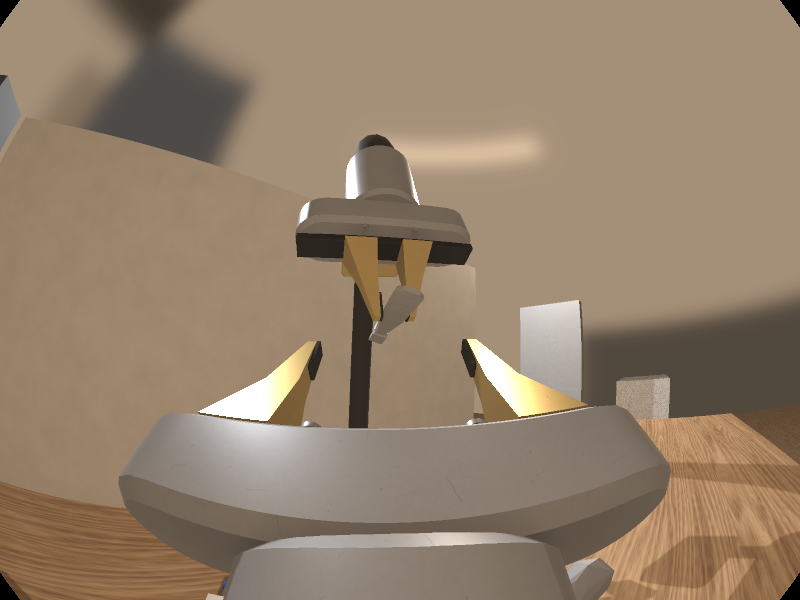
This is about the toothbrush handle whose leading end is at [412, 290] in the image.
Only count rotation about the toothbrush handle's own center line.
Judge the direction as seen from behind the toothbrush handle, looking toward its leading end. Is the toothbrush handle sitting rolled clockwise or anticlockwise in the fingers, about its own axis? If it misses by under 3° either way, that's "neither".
anticlockwise

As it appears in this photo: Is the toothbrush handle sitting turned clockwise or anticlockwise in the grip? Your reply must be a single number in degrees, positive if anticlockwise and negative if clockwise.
-20
